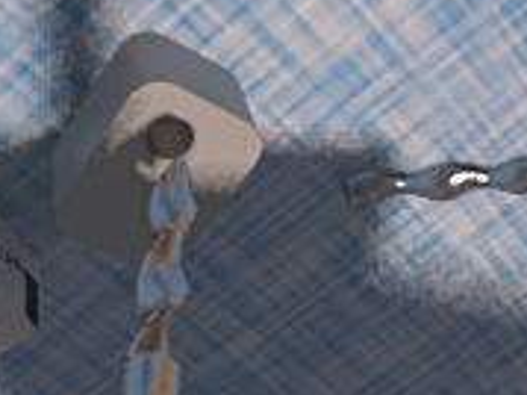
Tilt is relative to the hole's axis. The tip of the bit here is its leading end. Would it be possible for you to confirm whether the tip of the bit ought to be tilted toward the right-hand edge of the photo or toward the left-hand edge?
It ought to be tilted toward the left-hand edge.
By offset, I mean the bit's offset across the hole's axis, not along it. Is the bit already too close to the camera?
Yes
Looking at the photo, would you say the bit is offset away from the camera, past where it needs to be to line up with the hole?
No
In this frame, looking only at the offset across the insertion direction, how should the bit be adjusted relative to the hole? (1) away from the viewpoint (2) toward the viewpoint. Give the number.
1
